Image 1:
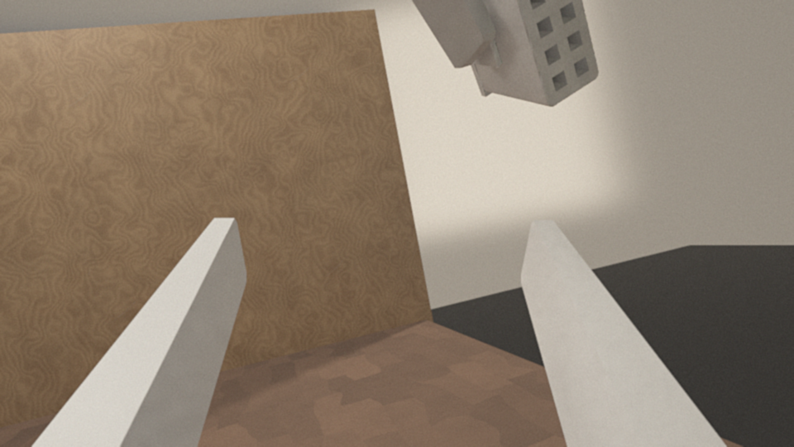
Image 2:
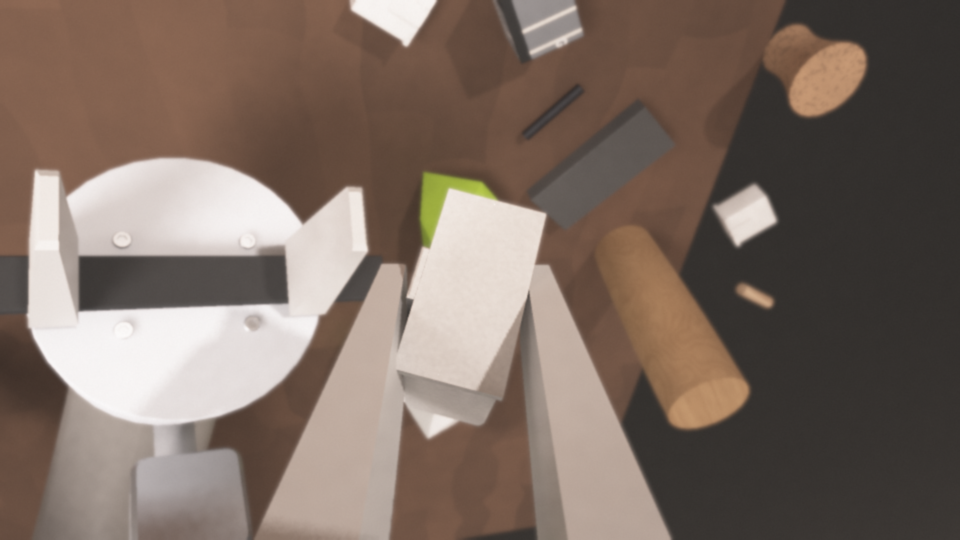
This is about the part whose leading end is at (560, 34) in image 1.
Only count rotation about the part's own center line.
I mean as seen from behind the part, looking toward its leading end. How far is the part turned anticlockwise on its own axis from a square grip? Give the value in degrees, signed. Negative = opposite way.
-14
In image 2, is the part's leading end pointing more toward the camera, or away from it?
Away
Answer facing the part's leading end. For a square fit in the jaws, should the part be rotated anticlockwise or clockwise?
Clockwise
